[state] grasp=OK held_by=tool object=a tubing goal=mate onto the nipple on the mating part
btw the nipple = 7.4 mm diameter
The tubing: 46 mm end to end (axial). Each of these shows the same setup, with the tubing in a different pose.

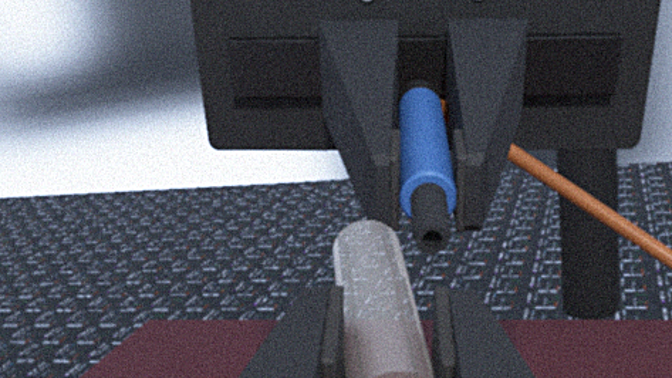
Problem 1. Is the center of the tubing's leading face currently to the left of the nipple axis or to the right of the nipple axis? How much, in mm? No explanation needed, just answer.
12 mm left
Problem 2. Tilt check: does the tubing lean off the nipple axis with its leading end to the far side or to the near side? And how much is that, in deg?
0.2° to the near side
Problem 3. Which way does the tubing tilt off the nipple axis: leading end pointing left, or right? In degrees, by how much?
6.2° left
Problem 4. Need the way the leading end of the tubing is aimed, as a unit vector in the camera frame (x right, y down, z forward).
[-0.08, -0.50, 0.86]

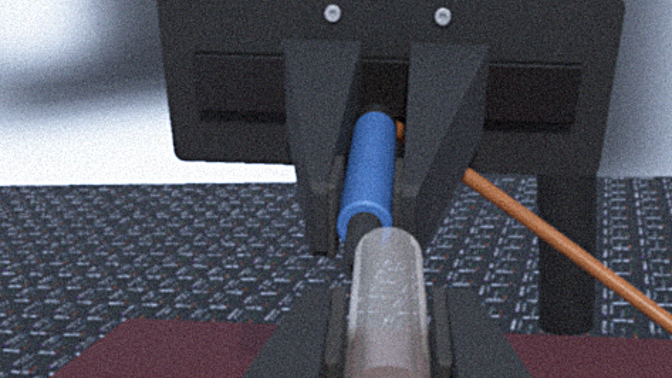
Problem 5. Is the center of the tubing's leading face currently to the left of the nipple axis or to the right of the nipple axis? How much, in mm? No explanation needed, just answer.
5 mm right
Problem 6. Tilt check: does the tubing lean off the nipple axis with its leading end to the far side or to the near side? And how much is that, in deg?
2.5° to the far side
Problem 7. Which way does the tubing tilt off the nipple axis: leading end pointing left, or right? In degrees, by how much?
0.8° left
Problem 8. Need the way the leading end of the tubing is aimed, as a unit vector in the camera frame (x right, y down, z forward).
[0.02, -0.46, 0.89]

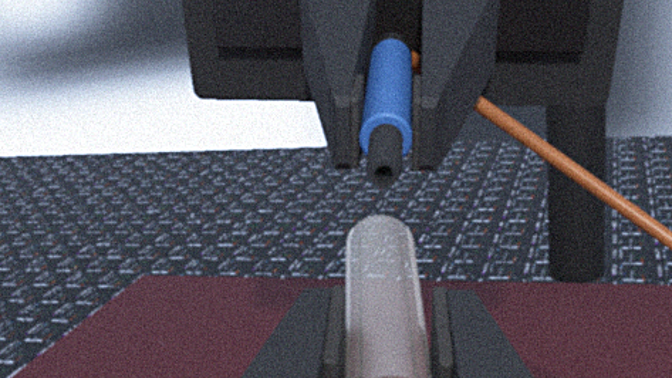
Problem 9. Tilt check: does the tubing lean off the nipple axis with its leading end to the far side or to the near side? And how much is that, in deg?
0.5° to the far side
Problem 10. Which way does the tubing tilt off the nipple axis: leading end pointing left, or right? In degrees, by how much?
3.2° left
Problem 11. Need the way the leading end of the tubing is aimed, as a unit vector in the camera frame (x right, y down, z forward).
[-0.02, -0.52, 0.85]

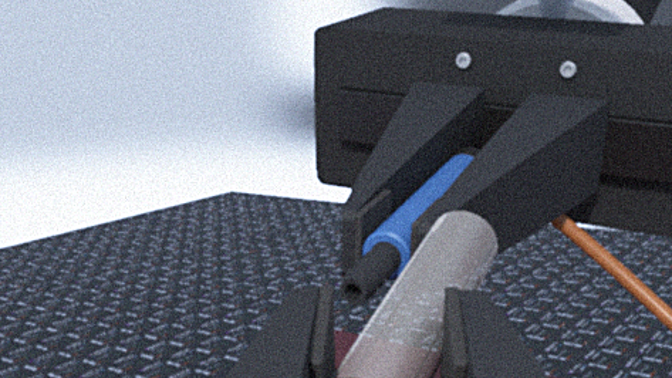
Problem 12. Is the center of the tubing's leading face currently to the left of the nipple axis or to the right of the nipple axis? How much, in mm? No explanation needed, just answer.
24 mm right
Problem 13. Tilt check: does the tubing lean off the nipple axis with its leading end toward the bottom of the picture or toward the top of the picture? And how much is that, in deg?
7.9° up
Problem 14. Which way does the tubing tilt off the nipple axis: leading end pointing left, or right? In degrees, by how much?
0.4° right
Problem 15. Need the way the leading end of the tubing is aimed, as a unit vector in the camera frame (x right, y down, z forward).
[0.37, -0.54, 0.76]

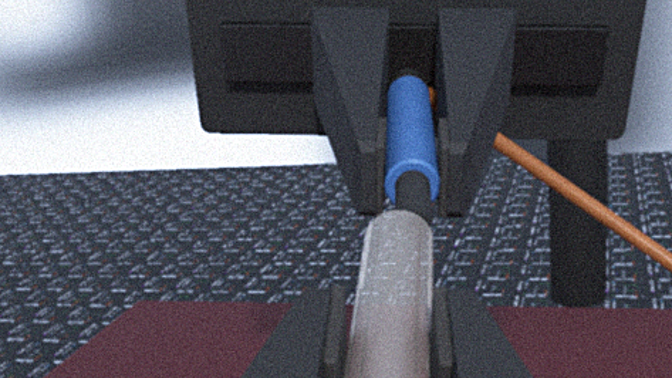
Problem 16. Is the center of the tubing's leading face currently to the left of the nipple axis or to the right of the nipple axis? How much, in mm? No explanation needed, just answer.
3 mm left
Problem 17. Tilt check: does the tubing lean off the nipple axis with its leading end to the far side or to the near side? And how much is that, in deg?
2.8° to the near side
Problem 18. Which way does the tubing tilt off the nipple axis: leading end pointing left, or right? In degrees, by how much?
2.6° right
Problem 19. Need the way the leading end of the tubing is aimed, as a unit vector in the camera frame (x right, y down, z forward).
[0.07, -0.55, 0.83]

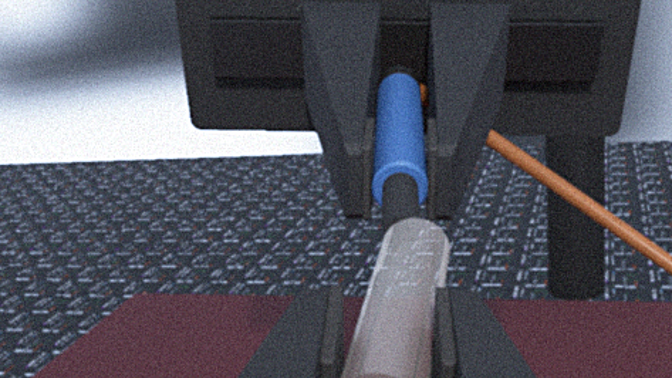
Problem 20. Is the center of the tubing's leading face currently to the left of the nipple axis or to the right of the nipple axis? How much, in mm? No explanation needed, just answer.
3 mm right
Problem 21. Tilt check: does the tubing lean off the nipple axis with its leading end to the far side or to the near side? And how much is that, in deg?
1.1° to the far side
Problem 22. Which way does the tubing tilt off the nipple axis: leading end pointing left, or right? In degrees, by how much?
7.1° right
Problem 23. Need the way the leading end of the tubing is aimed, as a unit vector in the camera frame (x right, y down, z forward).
[0.15, -0.51, 0.85]

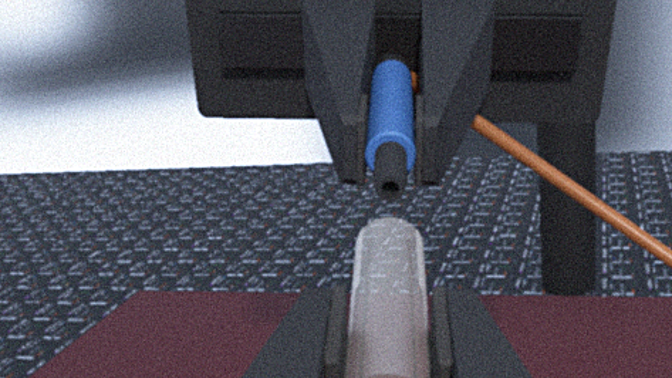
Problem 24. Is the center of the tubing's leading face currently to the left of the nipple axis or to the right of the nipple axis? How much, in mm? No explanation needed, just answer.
0 mm
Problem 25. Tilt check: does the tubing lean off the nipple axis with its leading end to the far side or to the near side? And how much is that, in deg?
0.0°
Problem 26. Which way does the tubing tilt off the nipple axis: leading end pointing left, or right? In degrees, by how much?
0.0°
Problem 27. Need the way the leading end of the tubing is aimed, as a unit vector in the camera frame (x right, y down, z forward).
[0.02, -0.51, 0.86]
